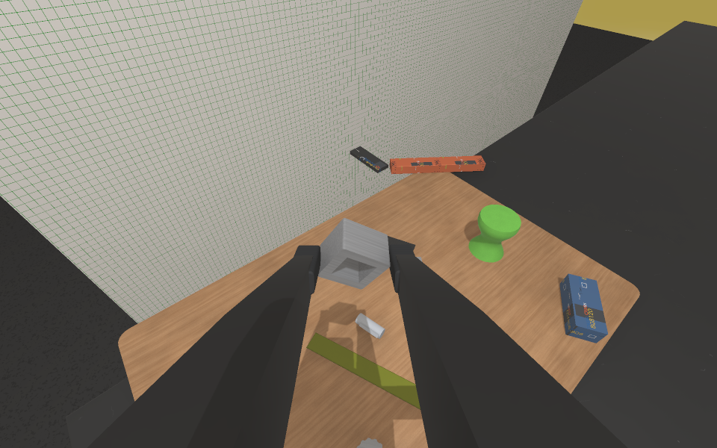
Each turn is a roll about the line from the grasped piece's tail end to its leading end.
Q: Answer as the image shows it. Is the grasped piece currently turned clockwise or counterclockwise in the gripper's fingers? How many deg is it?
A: 32 deg clockwise
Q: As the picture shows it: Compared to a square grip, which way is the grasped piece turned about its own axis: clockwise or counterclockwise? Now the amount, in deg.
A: 32 deg clockwise
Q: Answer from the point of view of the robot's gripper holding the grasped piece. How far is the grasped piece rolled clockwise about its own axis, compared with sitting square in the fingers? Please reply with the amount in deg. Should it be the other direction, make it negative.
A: 32
